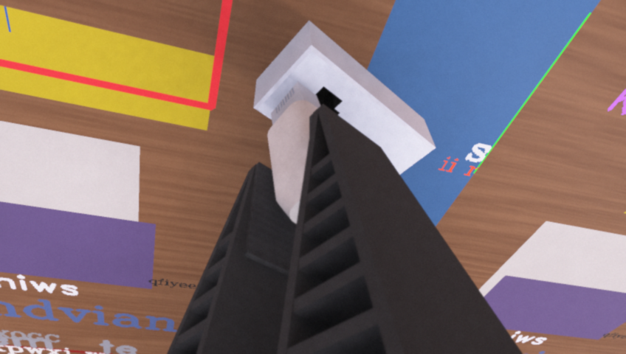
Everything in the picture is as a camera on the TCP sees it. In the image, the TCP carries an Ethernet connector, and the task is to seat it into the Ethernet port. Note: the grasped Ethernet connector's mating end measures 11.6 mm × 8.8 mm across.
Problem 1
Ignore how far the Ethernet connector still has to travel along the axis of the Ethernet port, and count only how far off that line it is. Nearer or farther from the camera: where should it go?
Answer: farther
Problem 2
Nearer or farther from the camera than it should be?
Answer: nearer
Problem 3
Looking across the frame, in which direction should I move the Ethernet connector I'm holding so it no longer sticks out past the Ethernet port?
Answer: To the right.
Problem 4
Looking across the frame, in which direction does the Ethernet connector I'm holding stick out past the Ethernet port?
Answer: To the left.
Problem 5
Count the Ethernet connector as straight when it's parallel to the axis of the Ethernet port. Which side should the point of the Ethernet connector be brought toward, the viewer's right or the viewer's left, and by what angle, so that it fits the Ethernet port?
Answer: The viewer's right, 7°
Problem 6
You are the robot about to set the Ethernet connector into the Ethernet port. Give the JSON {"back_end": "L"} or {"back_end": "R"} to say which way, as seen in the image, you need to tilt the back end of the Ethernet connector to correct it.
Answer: {"back_end": "L"}
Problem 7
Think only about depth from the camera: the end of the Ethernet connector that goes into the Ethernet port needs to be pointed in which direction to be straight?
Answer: Toward the camera
